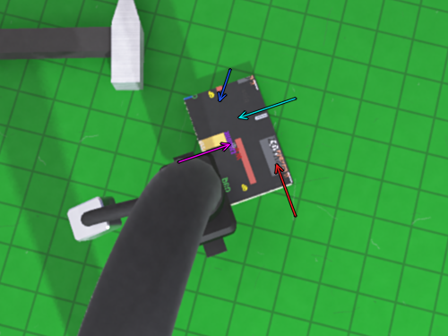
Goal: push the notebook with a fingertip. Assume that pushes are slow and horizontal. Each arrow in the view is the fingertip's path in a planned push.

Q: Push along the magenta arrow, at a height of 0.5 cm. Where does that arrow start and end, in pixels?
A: From [178, 162] to [229, 144]

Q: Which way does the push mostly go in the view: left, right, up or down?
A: right

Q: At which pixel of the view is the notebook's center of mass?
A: [238, 141]

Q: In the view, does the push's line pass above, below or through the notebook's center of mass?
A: Through it

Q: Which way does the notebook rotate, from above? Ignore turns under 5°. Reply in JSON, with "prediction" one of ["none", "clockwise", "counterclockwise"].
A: {"prediction": "none"}
